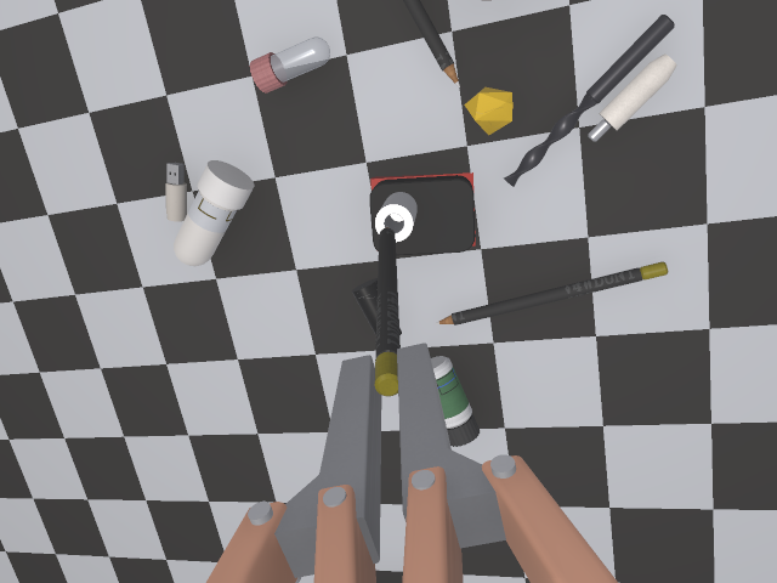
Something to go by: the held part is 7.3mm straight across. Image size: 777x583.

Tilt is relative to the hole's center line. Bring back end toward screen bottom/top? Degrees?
Toward screen top, 7°

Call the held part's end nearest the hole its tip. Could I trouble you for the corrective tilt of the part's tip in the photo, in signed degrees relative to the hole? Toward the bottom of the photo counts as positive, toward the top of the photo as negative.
+7°
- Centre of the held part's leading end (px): [387, 227]
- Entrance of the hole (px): [394, 223]
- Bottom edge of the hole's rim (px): [394, 233]
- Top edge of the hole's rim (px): [394, 213]
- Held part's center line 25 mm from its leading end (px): [387, 246]
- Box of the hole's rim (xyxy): [384, 213, 403, 233]
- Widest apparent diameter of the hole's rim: 20 px
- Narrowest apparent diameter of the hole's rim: 19 px
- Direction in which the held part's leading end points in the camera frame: [0.00, -0.43, 0.90]

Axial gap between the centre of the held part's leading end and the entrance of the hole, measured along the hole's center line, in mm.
Can't tell exactly when looking along the axis: roughly 0 to 14 mm. A side view would settle it.
